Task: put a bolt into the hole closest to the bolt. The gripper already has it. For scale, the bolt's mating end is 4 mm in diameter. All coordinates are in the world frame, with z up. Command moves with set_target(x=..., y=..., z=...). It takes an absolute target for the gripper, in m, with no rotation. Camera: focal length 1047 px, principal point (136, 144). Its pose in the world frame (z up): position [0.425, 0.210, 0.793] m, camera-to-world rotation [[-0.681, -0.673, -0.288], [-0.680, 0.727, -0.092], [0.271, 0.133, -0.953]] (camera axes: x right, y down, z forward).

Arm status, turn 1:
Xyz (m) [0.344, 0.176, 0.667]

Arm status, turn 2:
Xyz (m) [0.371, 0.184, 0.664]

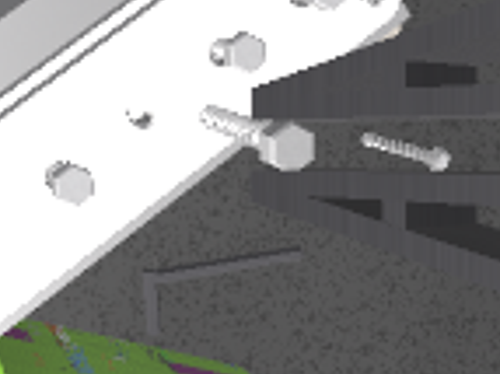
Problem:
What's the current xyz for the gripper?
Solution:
[0.371, 0.184, 0.664]

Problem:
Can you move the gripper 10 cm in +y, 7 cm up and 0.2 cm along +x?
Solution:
set_target(x=0.373, y=0.284, z=0.734)

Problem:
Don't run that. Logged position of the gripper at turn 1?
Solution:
[0.344, 0.176, 0.667]
